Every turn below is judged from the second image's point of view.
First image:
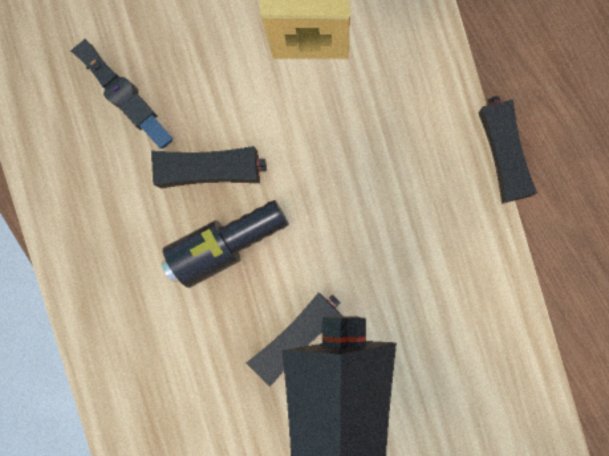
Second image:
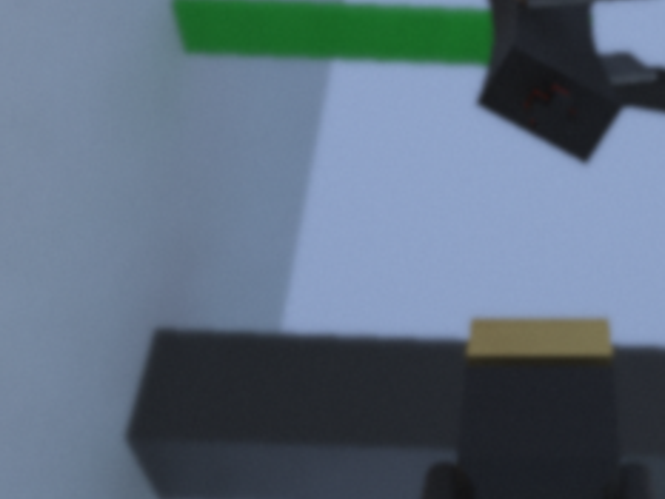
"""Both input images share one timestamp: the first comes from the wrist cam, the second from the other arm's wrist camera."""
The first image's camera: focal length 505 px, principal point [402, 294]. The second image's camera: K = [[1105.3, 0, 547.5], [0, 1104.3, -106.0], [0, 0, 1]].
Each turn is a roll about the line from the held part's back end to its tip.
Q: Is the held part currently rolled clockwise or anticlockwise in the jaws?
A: Clockwise
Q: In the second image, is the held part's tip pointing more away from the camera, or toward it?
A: Toward
